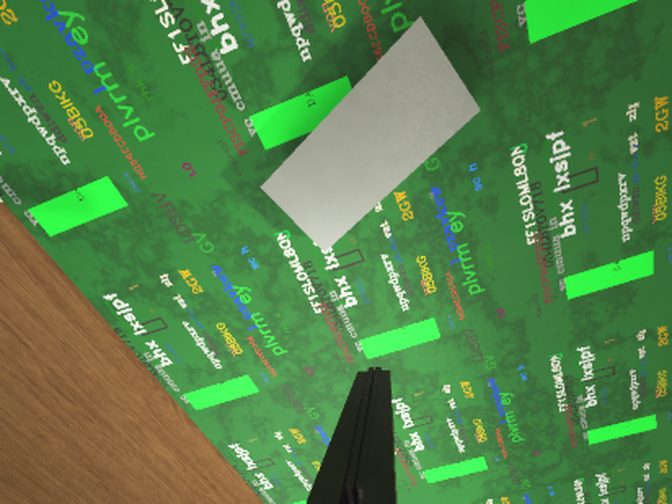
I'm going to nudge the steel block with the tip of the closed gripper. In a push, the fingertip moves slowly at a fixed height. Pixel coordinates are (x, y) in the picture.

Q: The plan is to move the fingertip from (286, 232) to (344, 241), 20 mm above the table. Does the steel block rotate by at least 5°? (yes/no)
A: yes
